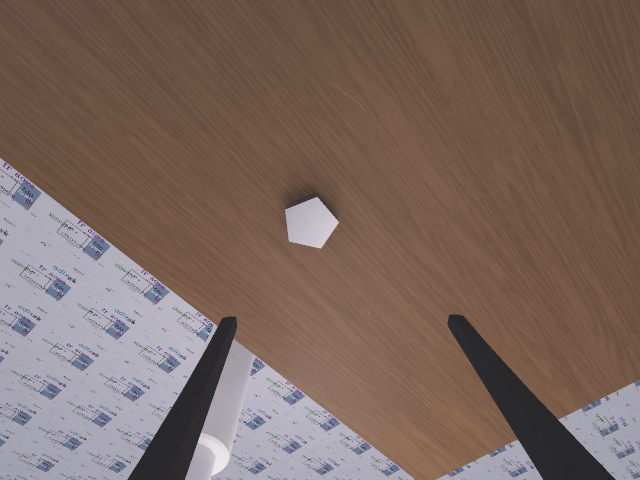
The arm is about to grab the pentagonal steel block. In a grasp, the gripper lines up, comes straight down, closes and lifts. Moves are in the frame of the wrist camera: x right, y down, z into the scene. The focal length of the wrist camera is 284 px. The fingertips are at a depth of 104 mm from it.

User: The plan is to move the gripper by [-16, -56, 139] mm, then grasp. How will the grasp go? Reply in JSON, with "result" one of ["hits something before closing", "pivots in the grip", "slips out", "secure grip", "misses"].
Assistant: {"result": "secure grip"}
